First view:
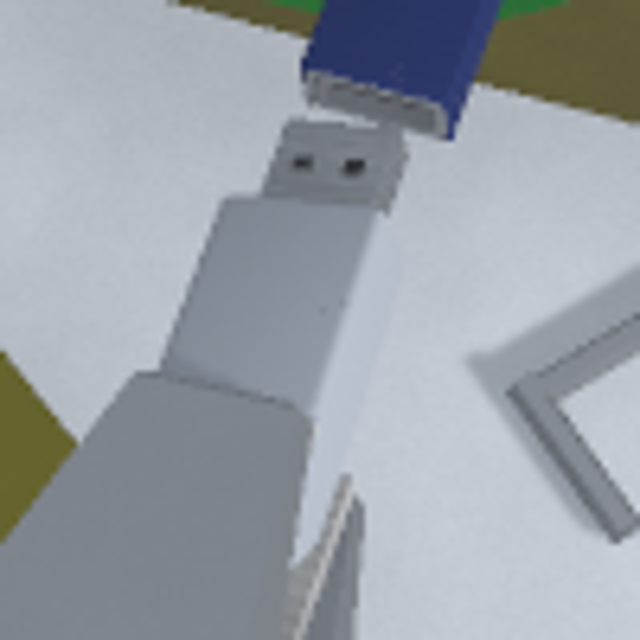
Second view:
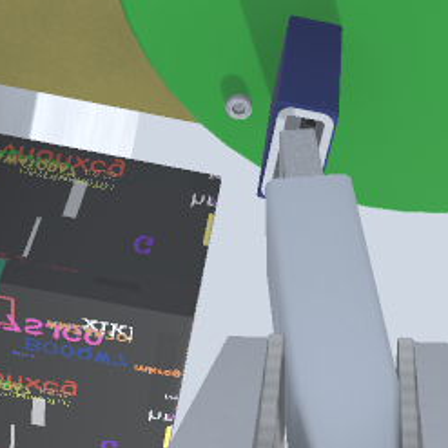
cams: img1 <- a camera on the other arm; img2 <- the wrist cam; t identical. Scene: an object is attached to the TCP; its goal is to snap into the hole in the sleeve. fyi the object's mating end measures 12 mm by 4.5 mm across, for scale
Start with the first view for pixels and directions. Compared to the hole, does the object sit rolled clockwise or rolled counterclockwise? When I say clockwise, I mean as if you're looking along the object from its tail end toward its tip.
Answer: Counterclockwise

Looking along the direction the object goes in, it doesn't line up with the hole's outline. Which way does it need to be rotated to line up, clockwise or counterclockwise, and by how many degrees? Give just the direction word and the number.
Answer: clockwise 11

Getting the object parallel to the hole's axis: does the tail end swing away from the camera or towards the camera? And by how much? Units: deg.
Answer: Away, 11 degrees

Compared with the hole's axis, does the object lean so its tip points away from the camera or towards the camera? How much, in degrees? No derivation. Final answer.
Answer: Away, 11 degrees

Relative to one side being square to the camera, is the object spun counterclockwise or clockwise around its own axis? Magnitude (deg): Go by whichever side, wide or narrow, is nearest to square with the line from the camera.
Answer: Counterclockwise, 24 degrees

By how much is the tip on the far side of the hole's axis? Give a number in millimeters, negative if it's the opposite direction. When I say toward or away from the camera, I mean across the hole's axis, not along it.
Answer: 0.4

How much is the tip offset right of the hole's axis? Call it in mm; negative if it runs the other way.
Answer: -1.4

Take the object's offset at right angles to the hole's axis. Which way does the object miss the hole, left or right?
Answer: left
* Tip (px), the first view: (348, 136)
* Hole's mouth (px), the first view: (375, 105)
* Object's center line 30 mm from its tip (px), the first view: (261, 383)
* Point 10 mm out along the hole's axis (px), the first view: (342, 190)
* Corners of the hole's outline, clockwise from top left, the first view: (313, 76), (434, 108), (436, 133), (317, 101)
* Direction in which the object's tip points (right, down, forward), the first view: [0.23, -0.69, 0.69]
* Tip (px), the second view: (296, 165)
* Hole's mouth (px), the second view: (296, 157)
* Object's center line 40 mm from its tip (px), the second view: (340, 416)
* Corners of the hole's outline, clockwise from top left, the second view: (286, 114), (325, 121), (306, 198), (269, 191)
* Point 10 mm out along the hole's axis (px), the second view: (292, 200)
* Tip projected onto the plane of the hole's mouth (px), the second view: (298, 148)
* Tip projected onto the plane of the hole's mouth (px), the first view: (361, 101)
